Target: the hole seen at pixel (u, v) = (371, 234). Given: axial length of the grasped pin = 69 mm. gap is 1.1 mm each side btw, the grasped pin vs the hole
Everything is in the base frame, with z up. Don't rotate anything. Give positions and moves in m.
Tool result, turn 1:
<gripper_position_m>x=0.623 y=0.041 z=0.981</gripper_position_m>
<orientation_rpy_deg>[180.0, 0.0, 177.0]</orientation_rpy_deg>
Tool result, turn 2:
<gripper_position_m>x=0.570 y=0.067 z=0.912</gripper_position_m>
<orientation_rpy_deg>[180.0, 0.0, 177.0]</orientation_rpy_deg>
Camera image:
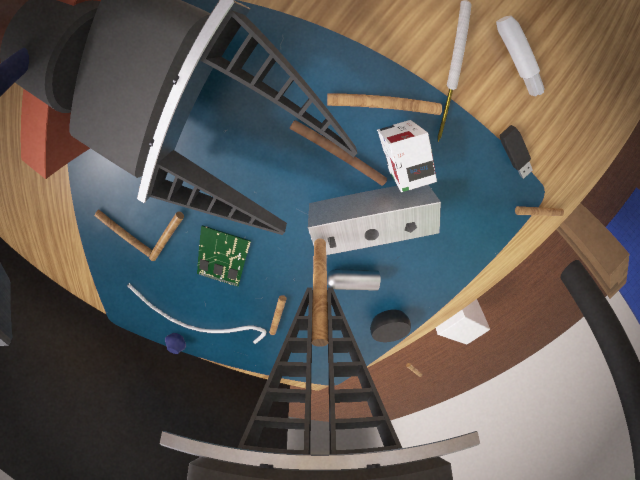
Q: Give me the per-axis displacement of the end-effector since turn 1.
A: x=-0.053 y=0.026 z=-0.069
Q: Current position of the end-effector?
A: x=0.570 y=0.067 z=0.912
